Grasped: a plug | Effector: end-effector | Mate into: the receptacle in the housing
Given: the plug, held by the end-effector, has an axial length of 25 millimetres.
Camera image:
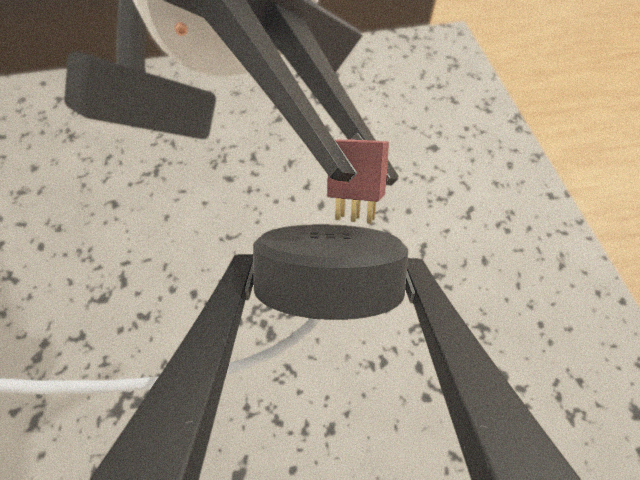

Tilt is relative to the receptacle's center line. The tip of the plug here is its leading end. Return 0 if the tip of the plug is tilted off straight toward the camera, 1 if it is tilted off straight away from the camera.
1

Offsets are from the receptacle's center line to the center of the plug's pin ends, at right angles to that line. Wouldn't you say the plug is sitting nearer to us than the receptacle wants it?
No

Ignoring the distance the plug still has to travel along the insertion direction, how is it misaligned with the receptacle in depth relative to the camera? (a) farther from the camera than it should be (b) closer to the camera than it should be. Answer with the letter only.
a

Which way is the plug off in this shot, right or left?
It's off to the right.

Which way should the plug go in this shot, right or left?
It should go left.

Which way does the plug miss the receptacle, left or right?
right
